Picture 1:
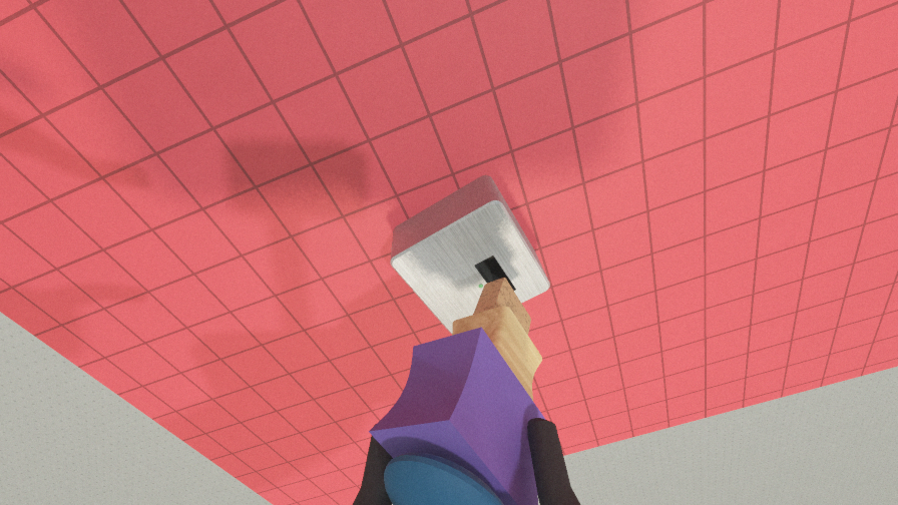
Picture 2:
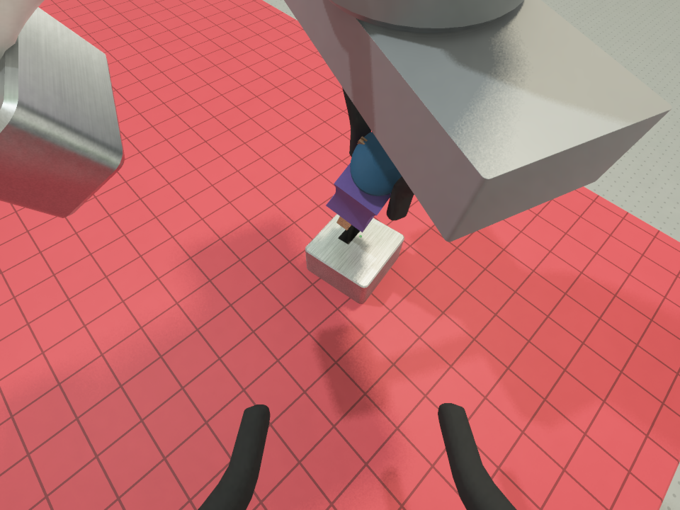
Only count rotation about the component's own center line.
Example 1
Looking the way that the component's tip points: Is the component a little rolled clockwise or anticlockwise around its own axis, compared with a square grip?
Anticlockwise
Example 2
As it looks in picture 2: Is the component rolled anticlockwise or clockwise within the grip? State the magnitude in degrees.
Anticlockwise, 32°
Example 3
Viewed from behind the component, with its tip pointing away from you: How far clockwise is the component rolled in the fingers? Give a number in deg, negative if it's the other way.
-32
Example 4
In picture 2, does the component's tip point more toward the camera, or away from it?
Away
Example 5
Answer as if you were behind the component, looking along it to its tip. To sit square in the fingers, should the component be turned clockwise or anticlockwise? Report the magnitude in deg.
Clockwise, 32°
